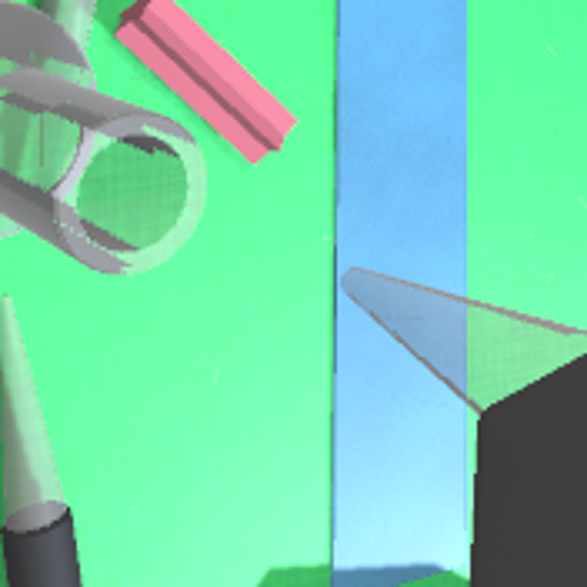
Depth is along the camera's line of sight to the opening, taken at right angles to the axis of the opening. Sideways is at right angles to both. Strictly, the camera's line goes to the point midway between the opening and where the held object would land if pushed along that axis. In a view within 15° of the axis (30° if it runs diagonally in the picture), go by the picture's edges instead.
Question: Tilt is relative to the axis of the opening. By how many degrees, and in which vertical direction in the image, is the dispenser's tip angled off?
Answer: 2° up
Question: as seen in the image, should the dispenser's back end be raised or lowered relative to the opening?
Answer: it should be raised.
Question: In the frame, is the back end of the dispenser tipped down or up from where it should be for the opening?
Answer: down
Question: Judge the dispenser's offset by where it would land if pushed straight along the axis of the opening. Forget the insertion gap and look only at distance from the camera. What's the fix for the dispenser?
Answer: Move it toward the camera.
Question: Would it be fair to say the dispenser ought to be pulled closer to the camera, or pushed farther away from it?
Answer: pulled
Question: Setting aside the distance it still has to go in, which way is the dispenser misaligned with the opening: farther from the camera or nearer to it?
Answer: Farther
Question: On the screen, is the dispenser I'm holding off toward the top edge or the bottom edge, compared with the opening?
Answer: top
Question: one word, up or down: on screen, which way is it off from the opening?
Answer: up
